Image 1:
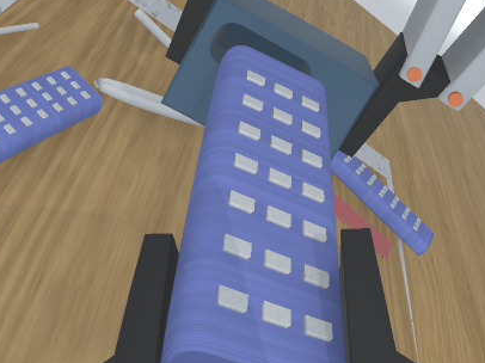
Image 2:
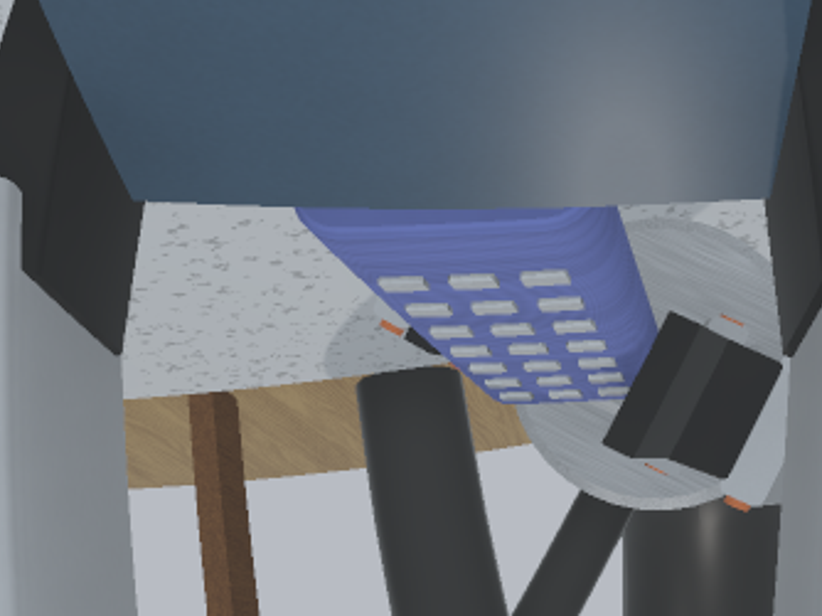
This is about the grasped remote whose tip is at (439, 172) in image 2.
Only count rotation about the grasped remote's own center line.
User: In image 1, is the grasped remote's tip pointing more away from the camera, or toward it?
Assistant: away
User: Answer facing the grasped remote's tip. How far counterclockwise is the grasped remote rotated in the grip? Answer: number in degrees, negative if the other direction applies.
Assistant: 31
